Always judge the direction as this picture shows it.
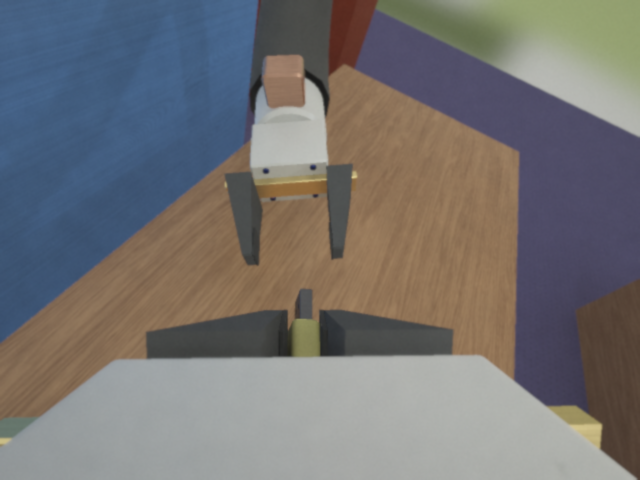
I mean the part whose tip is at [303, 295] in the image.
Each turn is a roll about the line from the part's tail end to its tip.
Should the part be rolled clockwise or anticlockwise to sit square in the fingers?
Anticlockwise
